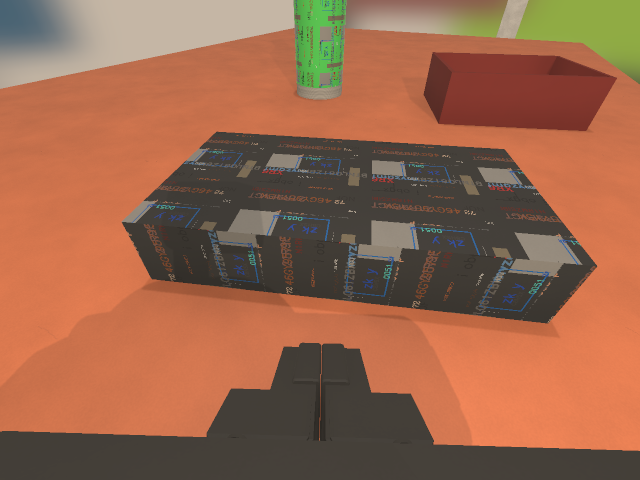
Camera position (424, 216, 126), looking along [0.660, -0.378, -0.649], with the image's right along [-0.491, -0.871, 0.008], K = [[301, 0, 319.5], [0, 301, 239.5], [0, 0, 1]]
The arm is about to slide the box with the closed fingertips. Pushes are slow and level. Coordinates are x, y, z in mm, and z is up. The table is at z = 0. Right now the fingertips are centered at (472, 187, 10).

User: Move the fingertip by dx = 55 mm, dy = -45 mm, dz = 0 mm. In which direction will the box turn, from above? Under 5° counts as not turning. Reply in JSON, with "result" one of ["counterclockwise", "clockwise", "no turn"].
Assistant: {"result": "no turn"}

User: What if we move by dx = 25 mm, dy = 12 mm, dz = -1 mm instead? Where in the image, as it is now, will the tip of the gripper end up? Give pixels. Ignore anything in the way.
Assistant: (268, 336)

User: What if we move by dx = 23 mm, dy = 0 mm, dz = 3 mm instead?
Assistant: (294, 323)

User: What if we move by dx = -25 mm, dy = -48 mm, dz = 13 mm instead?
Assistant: (468, 349)
